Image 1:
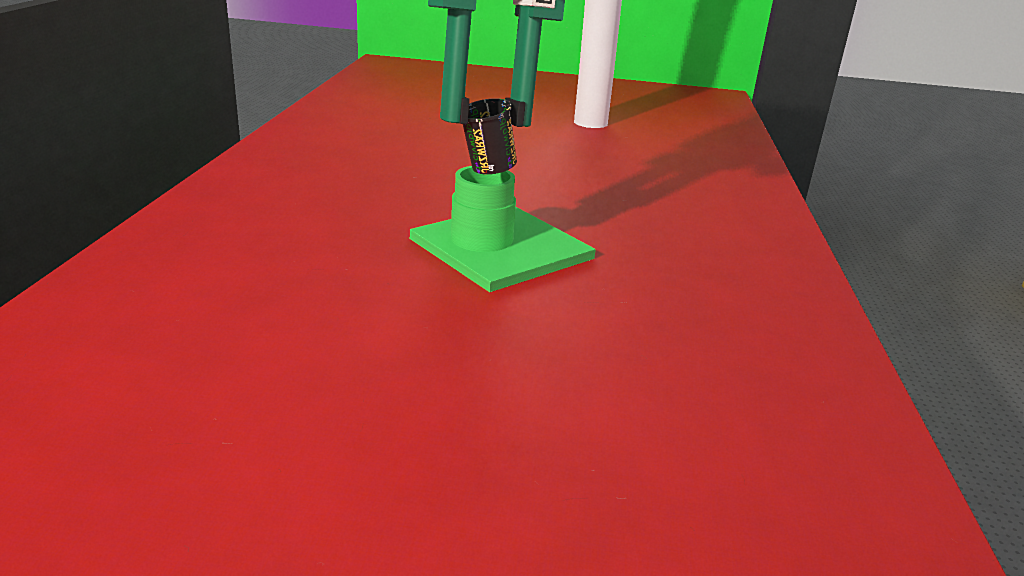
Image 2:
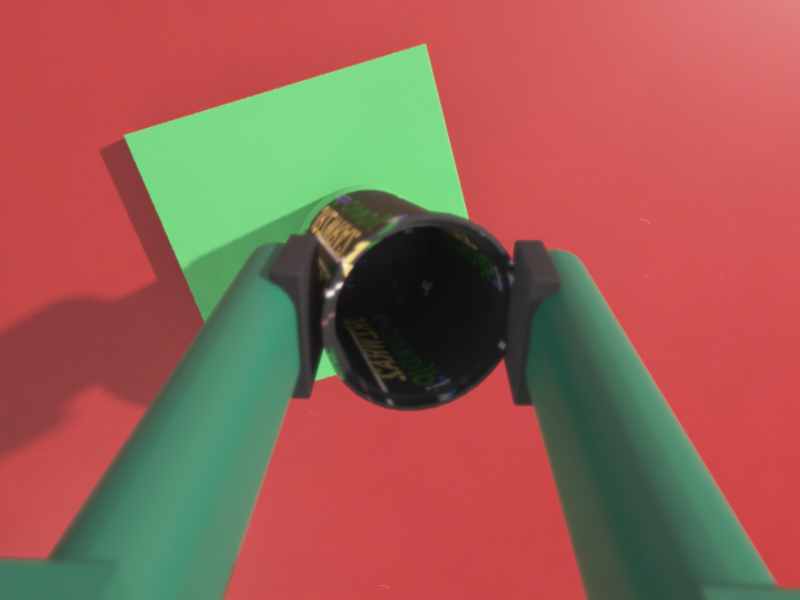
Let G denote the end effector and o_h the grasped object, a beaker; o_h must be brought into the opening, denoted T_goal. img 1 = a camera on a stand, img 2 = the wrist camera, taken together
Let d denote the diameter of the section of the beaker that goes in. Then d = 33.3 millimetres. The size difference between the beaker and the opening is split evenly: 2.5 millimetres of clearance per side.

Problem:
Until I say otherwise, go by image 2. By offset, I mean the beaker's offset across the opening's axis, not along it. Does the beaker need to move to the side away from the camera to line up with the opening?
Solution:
Yes
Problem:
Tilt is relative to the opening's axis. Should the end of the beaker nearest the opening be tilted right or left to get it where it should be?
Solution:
right
